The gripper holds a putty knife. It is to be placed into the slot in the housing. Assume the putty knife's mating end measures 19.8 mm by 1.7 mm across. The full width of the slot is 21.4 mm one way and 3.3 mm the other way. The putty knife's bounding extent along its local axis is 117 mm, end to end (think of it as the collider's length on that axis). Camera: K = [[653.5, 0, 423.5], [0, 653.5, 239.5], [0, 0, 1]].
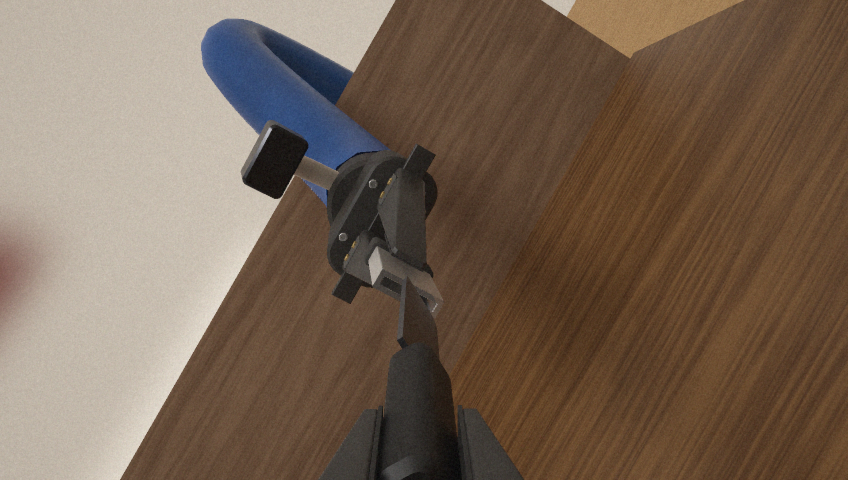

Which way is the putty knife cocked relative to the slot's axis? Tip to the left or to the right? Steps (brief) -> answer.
Tip at x=419, y=297
50 mm back along its center line: x=420, y=353
If it were straight, that would be at x=441, y=352
The difference has a component of 20.6 px to the left
At about 3.78 px/mm, that's 20.6 / 3.78 = 5.4 mm
Its rear end leans asin(5.4 / 50) = 6° that way, so its tip points to the right
Answer: Right

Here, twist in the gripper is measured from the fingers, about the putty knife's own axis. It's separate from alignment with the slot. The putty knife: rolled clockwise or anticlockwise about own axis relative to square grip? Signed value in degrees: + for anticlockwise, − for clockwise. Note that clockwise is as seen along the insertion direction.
30

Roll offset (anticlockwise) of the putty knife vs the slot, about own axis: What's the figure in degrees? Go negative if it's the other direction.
-29
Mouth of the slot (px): x=408, y=294
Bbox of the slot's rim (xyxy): [380, 276, 436, 311]
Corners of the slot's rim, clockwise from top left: x=384, y=276, x=436, y=303, x=432, y=311, x=380, y=284
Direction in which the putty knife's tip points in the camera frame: [-0.01, -0.21, 0.98]
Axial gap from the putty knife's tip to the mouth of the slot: 10.8 mm
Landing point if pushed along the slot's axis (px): x=416, y=289
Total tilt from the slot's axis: 7°
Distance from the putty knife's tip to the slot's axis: 3.2 mm
